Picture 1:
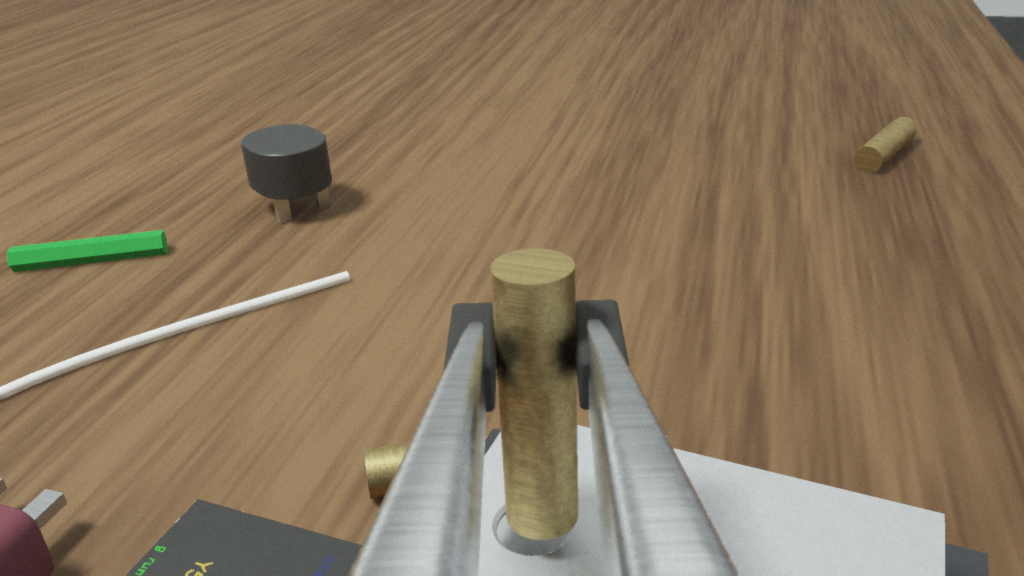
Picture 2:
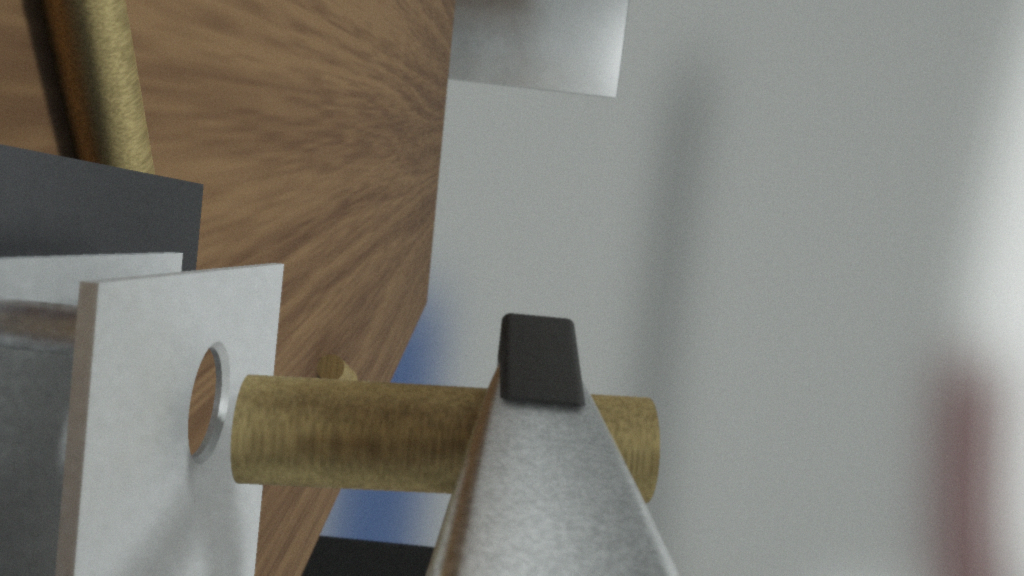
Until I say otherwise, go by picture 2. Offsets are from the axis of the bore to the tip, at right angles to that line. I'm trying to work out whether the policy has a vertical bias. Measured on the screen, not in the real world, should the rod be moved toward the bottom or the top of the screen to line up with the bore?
Top
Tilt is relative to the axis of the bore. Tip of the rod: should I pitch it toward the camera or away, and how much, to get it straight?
Away, 2.7°
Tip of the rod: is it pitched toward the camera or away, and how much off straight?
Toward, 2.7°
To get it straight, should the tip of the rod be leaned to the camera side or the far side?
Lean it 2.7° to the far side.
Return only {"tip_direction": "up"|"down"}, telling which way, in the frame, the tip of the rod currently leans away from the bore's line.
{"tip_direction": "down"}
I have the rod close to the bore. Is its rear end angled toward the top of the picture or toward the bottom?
Top
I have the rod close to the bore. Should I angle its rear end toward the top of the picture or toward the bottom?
Bottom
